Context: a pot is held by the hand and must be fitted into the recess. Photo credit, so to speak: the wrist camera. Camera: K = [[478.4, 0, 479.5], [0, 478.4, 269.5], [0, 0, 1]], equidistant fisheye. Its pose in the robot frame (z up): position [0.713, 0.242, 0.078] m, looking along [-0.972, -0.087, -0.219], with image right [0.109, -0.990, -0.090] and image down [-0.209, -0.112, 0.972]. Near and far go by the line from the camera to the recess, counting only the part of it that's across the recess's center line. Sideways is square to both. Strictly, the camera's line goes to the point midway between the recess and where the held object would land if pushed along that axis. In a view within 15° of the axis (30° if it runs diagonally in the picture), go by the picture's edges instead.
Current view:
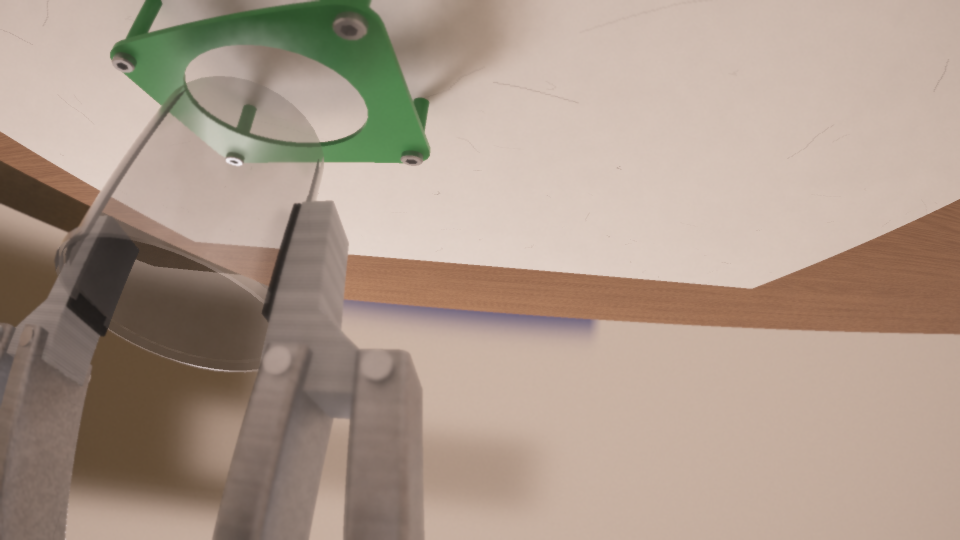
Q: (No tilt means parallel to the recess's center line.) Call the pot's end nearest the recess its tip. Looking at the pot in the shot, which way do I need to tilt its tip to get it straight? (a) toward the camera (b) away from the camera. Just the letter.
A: a
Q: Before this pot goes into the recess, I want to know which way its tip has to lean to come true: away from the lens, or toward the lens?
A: Toward the lens
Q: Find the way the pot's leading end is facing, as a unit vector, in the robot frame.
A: [-0.38, 0.04, -0.92]
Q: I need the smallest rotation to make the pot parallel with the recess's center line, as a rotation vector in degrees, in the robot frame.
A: [-2, -22, 0]
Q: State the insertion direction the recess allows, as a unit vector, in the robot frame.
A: [0.00, 0.00, -1.00]
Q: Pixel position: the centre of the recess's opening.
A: (273, 104)
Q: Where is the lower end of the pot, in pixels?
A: (237, 152)
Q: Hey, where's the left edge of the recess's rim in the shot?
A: (183, 80)
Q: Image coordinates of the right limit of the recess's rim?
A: (362, 130)
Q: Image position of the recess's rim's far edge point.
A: (260, 140)
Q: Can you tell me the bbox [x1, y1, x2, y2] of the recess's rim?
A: [183, 45, 367, 147]
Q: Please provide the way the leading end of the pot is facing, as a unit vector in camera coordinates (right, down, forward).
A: [0.01, -0.82, 0.57]
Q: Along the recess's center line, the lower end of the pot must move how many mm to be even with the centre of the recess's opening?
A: 13.9 mm
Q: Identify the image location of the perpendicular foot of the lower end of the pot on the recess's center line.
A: (259, 152)
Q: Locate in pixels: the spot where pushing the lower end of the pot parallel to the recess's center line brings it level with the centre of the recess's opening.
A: (251, 104)
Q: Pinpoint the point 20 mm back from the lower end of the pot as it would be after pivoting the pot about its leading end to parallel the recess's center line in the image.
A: (218, 229)
